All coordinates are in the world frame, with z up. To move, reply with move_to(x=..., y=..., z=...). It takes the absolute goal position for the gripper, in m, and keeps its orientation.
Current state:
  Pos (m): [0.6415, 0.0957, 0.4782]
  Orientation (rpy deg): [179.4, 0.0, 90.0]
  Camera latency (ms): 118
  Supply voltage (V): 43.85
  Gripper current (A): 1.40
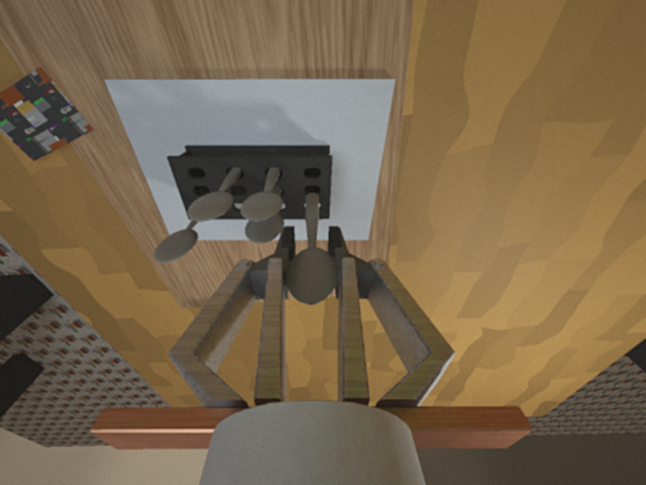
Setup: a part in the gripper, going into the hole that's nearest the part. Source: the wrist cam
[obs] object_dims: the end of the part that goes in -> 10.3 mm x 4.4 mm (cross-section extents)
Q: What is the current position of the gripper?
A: [0.6415, 0.0957, 0.4782]
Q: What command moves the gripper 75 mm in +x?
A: move_to(x=0.7165, y=0.0957, z=0.4782)
